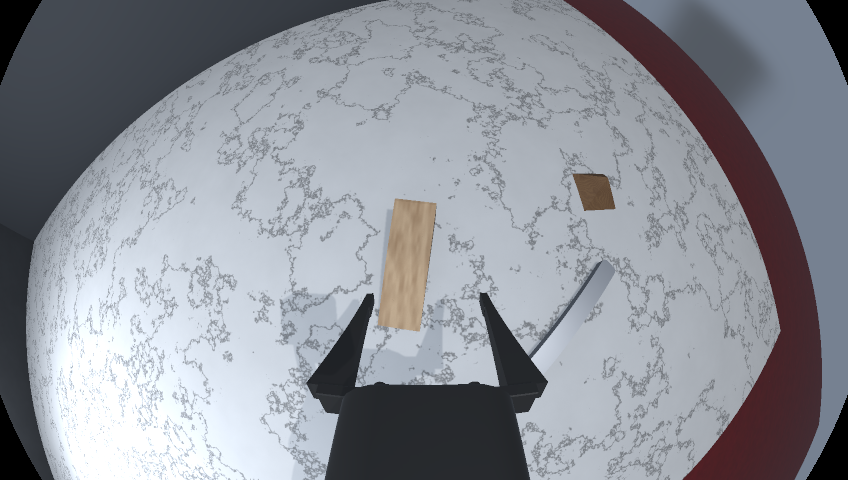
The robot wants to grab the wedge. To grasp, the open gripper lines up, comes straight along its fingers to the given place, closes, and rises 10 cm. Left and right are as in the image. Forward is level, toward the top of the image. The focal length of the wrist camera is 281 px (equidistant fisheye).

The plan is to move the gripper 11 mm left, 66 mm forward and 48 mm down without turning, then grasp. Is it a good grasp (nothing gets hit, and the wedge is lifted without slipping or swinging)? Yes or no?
Yes

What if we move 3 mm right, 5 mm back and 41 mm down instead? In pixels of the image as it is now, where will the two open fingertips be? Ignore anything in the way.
(387, 312) and (473, 311)

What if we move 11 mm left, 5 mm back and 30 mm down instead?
(366, 309) and (457, 310)

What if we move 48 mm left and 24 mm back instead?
(300, 330) and (400, 335)

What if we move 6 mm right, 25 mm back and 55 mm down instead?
(393, 337) and (475, 336)
